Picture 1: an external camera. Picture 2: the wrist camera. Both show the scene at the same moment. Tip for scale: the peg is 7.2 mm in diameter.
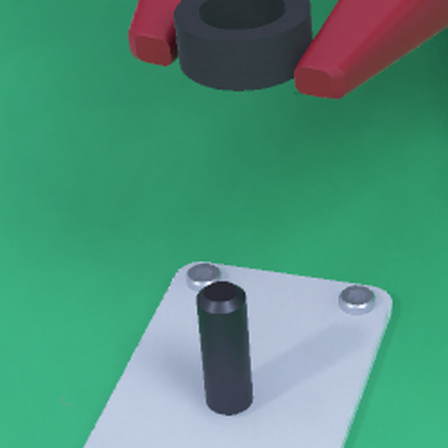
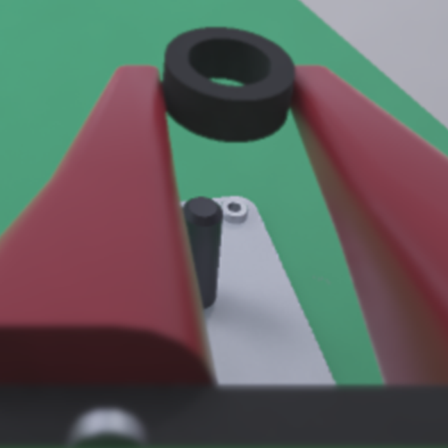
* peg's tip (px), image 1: (220, 291)
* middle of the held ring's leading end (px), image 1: (246, 59)
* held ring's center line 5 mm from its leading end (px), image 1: (243, 24)
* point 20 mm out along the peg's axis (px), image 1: (210, 173)
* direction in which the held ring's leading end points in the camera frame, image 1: [0.05, 0.76, 0.65]
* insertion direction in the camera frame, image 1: [0.02, 0.73, 0.69]
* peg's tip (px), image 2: (203, 206)
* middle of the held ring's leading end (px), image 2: (223, 102)
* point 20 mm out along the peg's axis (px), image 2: (209, 110)
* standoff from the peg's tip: 30.4 mm
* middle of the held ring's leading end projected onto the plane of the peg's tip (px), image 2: (211, 262)
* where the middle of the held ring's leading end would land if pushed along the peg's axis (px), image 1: (257, 242)
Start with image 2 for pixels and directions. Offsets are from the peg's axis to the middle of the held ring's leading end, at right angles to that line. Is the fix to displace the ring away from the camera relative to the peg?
Yes
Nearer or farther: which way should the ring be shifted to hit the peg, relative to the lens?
Farther
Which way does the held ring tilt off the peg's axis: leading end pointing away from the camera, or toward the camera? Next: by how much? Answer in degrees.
away, 1 degree
